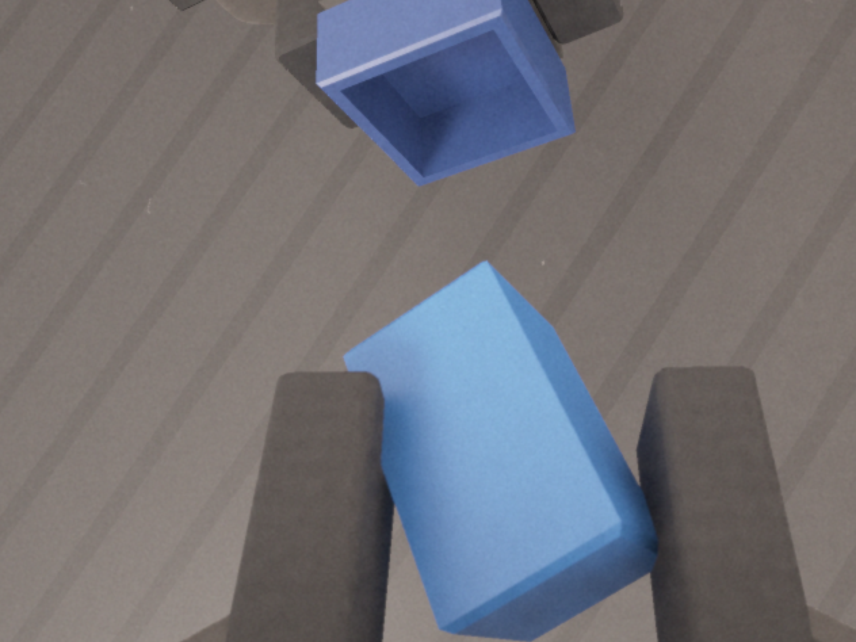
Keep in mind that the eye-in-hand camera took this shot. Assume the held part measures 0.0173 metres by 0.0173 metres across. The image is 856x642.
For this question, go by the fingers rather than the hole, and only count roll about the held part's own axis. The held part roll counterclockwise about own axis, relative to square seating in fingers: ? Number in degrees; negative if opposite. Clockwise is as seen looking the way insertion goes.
26
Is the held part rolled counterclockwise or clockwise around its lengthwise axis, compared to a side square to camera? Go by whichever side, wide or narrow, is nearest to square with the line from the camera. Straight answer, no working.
Counterclockwise
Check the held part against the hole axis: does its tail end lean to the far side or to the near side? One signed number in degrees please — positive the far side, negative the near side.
-10
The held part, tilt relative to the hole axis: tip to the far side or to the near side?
Far side
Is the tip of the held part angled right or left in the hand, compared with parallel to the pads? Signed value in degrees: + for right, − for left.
-22
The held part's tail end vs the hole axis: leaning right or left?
Right
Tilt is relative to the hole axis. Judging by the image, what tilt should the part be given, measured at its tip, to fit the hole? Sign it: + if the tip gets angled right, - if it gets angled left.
17°
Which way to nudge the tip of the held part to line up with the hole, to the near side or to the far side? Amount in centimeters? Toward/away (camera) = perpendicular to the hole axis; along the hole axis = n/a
Near side, 0.4 cm
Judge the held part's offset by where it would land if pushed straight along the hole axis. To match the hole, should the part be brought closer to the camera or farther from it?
Closer
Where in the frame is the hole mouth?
(454, 112)
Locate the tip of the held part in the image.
(453, 335)
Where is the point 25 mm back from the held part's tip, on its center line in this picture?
(548, 546)
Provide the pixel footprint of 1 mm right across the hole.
8.5
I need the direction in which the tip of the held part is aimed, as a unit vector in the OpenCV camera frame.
[-0.40, -0.75, 0.53]
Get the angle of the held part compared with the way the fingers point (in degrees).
22 degrees
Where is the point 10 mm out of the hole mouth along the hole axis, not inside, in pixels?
(459, 181)
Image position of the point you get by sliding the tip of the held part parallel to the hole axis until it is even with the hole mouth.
(439, 133)
